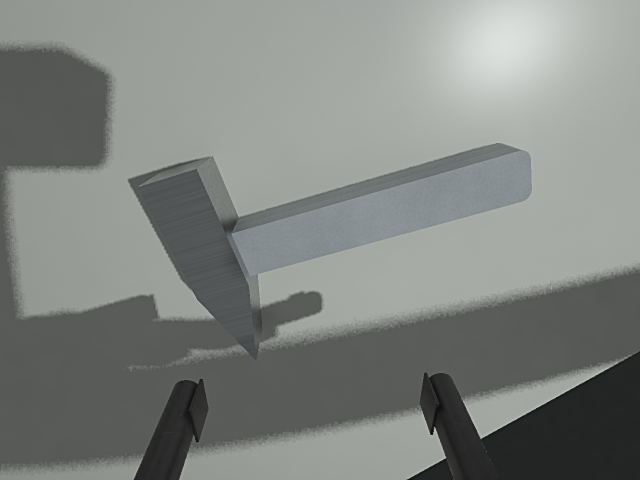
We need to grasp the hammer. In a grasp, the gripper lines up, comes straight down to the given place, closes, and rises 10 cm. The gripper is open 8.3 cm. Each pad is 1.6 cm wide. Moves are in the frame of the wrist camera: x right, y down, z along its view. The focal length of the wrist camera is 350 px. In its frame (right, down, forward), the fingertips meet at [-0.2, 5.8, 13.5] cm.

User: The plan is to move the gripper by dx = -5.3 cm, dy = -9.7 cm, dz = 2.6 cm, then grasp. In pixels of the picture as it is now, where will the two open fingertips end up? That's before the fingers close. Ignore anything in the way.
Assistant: [109, 156] and [290, 154]

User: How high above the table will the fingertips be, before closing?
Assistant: 1.6 cm

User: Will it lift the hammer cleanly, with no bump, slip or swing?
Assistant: No.

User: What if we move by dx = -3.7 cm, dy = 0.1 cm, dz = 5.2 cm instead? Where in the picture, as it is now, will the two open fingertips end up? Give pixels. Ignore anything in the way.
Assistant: [168, 352] and [325, 348]

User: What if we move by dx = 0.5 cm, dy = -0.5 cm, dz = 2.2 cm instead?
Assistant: [234, 360] and [419, 355]

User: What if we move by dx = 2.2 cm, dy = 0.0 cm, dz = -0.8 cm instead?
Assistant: [260, 403] and [488, 397]

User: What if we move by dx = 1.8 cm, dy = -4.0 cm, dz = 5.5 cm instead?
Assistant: [272, 275] and [425, 272]

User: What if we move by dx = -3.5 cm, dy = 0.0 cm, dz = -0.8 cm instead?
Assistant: [102, 403] and [331, 396]

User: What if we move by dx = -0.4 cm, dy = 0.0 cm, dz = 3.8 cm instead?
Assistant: [223, 359] and [391, 355]

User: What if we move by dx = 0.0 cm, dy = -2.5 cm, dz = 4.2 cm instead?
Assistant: [233, 306] and [397, 302]

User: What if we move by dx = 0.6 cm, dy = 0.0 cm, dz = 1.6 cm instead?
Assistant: [230, 377] and [423, 372]
